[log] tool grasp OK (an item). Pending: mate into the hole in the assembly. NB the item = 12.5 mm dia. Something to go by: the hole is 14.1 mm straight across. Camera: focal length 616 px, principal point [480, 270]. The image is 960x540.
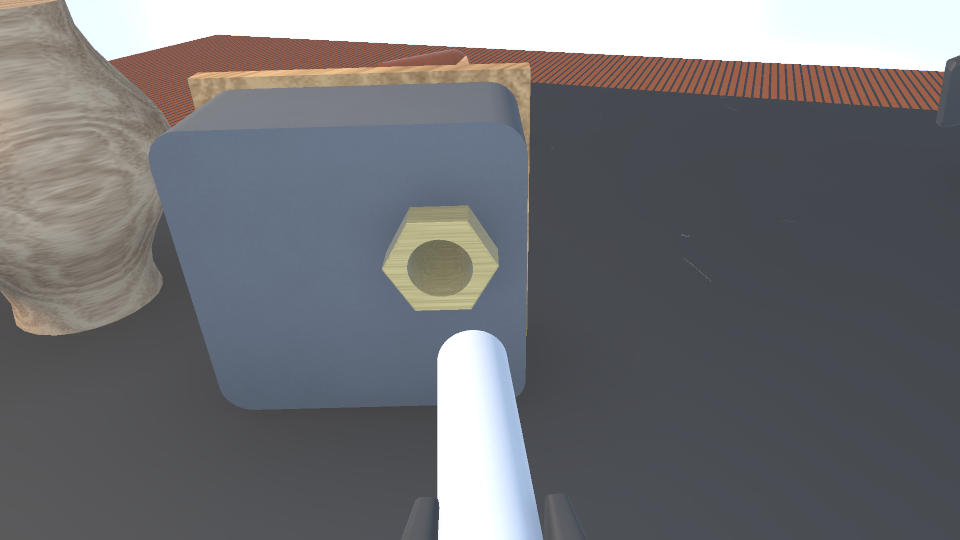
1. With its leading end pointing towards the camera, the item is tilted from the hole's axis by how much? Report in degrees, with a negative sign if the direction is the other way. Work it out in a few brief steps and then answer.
If it were straight, the item would be seen about 39° from end-on
It's seen about 32° from end-on
Its back end leans 39 - 32 = 7° closer to the camera, so its leading end points farther from the camera
So: -7
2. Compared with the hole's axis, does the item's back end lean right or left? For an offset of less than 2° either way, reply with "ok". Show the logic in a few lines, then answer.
Leading end at [472, 360]
30 mm back along its center line: [483, 478]
If it were straight, that would be at [471, 498]
The difference has a component of 10.9 px right
At about 7.33 px/mm, that's 10.9 / 7.33 = 1.5 mm
Its back end leans asin(1.5 / 30) = 3° that way, so its leading end points left
So: right
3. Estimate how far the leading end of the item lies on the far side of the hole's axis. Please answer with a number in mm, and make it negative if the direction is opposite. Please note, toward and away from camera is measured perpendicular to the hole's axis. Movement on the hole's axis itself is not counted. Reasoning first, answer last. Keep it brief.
Leading end at [472, 360], hole at [440, 268]
Gap along the axis ≈ 26.6 mm
Pushed straight in, it lands at [472, 283]
Its miss has a component of 12.5 px farther from the camera
Scale that way ≈ 3.98 px/mm
Offset = 12.5 / 3.98 = 3.1 mm
So: 3.1
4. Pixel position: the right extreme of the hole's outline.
[473, 270]
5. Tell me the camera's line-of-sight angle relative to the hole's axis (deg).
30°
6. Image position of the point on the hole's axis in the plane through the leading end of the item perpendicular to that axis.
[432, 344]
